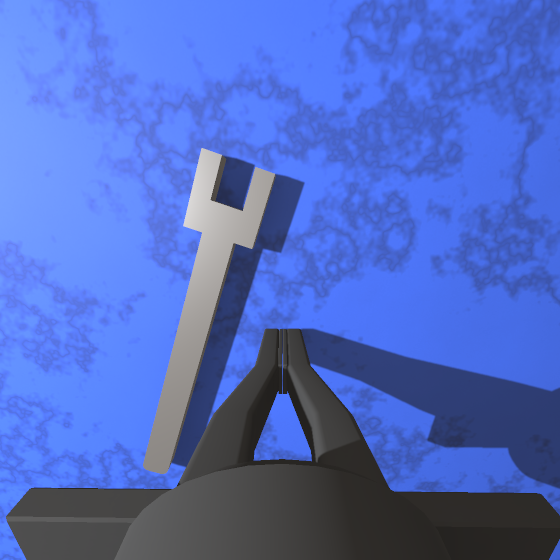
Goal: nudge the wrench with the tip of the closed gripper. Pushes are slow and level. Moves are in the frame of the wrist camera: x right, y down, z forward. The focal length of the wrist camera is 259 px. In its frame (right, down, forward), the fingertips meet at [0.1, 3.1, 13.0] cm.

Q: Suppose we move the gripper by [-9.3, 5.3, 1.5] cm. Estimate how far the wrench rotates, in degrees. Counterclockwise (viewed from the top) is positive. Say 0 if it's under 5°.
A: -20

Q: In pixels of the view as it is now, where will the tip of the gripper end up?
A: [116, 430]

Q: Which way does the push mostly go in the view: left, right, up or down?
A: left
